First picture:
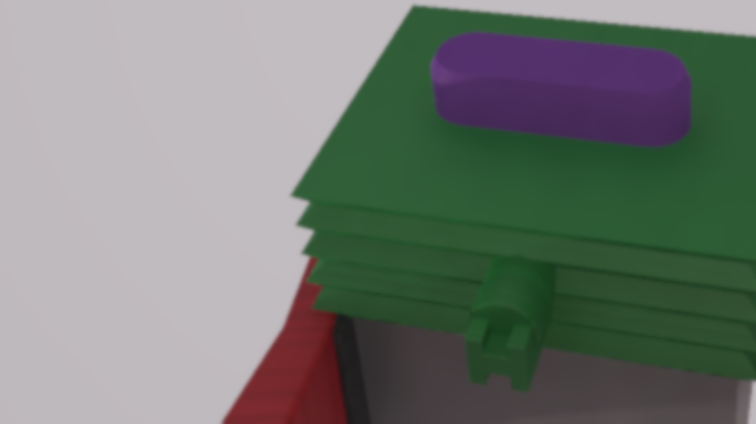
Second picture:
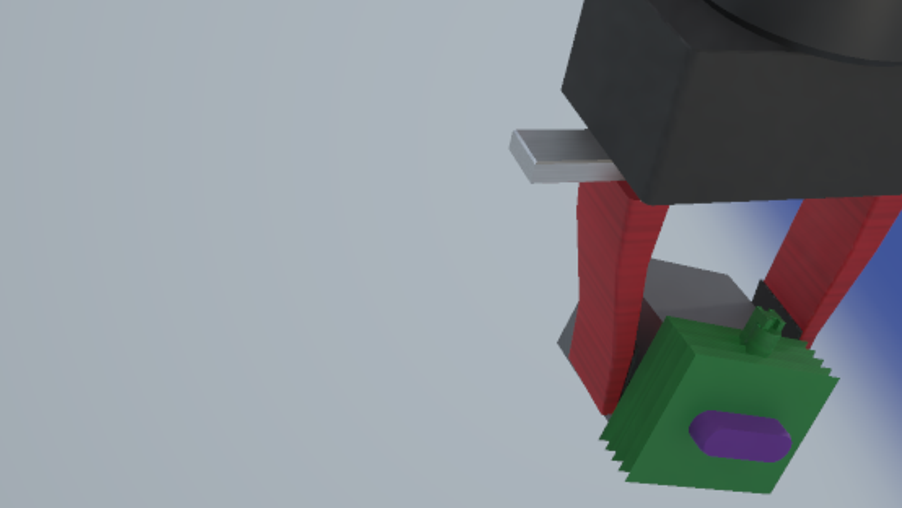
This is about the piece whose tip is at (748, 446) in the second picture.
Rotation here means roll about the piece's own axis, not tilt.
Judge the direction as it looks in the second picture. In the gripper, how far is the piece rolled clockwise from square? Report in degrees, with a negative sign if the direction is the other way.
15
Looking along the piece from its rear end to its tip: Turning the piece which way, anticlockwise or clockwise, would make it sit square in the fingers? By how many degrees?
clockwise, 15°
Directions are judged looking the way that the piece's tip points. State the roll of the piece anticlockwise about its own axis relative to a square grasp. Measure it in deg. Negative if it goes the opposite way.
15
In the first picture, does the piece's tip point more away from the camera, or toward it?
toward
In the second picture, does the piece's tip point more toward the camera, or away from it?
toward
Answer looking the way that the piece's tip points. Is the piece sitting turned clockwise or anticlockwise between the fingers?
anticlockwise
